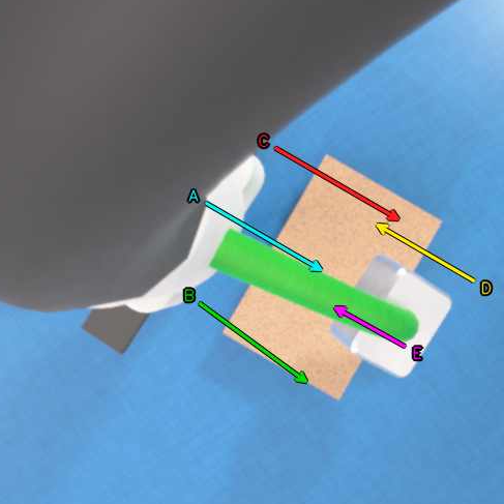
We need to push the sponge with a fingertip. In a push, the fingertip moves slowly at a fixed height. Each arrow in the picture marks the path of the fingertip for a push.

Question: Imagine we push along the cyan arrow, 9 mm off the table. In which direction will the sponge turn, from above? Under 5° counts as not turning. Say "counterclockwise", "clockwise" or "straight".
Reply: straight
